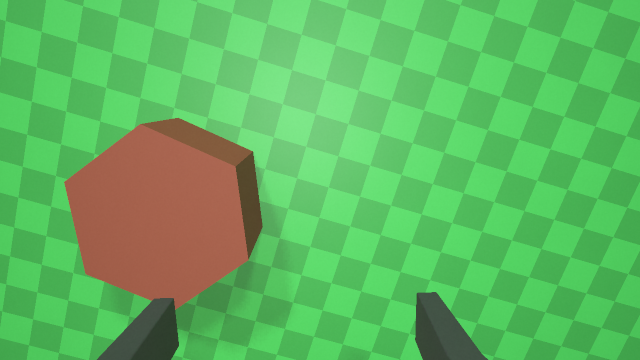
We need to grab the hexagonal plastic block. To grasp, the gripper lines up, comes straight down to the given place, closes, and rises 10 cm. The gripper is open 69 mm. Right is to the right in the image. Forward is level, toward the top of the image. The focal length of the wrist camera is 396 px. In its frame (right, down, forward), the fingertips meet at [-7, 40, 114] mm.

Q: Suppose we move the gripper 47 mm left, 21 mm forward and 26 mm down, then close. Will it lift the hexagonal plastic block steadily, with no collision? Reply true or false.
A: true

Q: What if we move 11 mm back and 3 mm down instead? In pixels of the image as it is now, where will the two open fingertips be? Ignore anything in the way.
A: [182, 350] and [411, 345]

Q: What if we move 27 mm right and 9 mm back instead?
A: [271, 351] and [507, 346]

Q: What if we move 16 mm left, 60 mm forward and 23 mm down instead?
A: [138, 110] and [358, 104]

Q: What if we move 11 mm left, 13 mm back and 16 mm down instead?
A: [163, 329] and [368, 325]

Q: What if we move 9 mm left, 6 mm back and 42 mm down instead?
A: [192, 275] and [367, 271]

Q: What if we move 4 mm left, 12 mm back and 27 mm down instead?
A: [193, 311] and [384, 307]
